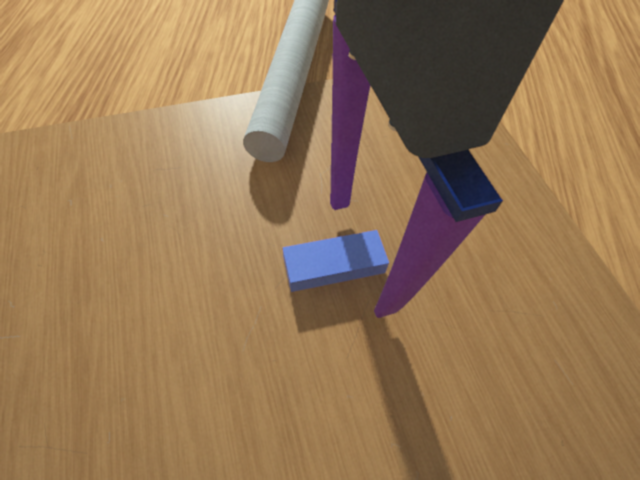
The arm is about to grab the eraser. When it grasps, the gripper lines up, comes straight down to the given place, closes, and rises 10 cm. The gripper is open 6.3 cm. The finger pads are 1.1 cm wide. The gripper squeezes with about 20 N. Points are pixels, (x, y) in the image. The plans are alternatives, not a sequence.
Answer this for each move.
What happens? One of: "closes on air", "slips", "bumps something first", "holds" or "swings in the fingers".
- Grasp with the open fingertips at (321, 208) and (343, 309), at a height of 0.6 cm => holds
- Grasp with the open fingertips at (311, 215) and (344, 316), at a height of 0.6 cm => holds
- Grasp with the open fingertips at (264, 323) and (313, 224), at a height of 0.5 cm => slips
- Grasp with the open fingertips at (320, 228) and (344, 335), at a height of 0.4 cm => holds
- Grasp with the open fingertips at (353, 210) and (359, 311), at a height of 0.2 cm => holds
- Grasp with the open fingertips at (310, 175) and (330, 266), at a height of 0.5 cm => bumps something first
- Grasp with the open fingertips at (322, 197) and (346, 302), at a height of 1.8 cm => closes on air
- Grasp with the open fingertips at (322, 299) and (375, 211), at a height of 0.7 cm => holds
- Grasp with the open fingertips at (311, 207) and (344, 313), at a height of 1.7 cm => closes on air
